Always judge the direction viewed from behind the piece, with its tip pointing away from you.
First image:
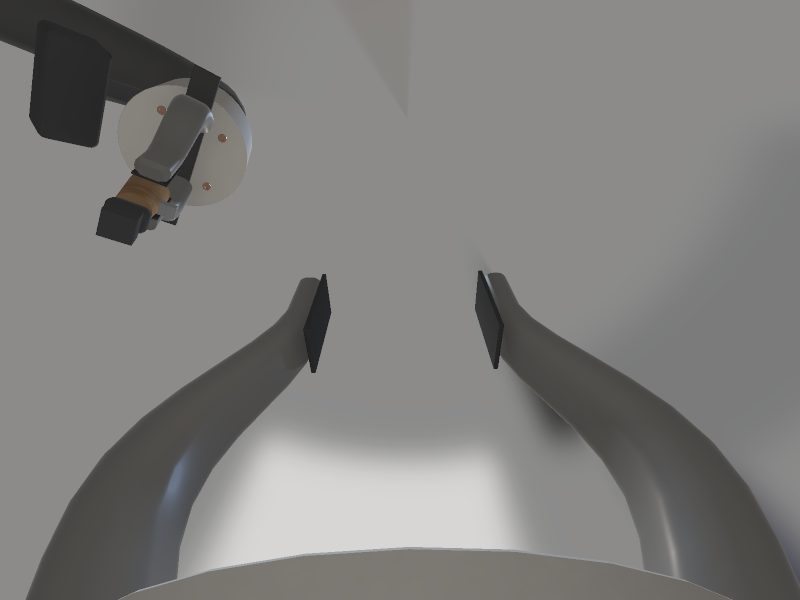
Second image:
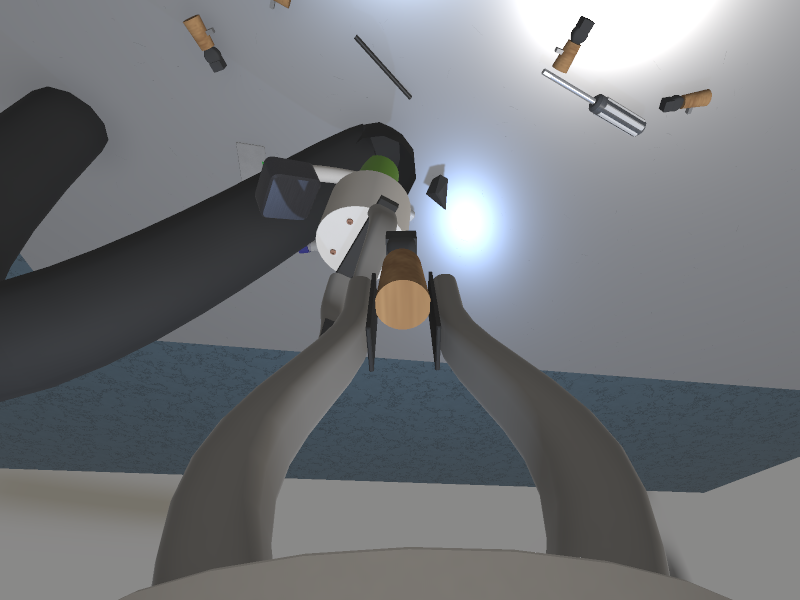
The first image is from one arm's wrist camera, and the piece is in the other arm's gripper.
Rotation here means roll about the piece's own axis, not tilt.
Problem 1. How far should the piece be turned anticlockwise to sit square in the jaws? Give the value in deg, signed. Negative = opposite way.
0.0
